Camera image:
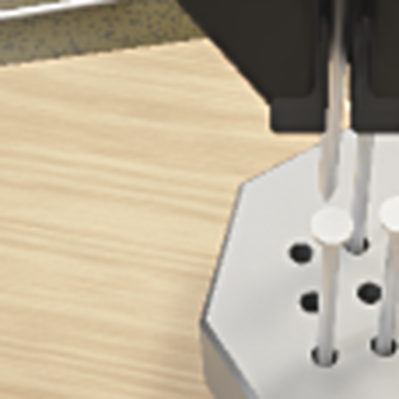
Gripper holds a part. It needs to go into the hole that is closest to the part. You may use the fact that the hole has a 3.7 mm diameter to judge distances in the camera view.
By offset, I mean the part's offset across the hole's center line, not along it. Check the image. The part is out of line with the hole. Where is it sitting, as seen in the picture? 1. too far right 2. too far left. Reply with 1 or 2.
1
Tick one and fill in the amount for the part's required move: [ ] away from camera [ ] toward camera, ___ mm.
Away from camera, 2.0 mm
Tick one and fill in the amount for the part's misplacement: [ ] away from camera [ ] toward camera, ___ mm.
Toward camera, 2.0 mm
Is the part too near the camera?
Yes
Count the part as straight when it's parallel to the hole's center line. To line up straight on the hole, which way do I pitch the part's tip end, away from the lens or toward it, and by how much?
Toward the lens, 3°
